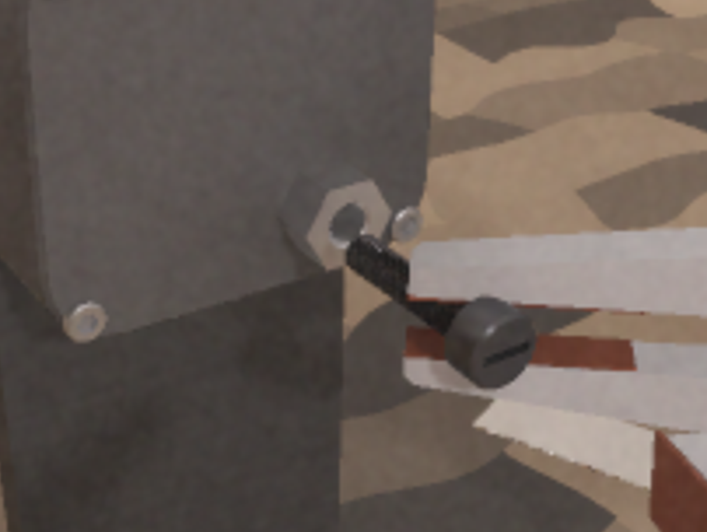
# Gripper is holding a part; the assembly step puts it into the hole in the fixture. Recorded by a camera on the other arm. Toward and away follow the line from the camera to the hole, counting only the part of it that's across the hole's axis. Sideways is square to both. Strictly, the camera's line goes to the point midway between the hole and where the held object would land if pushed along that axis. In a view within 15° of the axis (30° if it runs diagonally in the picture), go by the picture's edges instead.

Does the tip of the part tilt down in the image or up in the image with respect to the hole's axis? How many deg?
Down, 1°
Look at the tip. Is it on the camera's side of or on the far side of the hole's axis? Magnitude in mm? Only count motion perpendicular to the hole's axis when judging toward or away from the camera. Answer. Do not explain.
Camera's side, 2.5 mm
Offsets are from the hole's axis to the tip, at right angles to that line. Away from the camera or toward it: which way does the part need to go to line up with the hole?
away
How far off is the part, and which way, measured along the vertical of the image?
2.3 mm toward the bottom
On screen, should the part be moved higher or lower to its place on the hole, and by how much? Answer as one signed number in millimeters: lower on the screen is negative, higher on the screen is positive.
+2.3 mm
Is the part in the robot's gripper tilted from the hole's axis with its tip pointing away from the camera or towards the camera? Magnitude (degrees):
Towards, 1°
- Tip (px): (359, 251)
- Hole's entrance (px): (349, 225)
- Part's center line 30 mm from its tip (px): (493, 344)
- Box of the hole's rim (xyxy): [331, 205, 367, 244]
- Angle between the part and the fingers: 51°
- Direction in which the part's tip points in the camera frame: [-0.55, -0.44, 0.71]
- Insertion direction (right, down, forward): [-0.53, -0.45, 0.72]
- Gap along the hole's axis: 7.6 mm
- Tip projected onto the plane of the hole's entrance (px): (330, 230)
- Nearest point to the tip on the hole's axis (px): (379, 246)
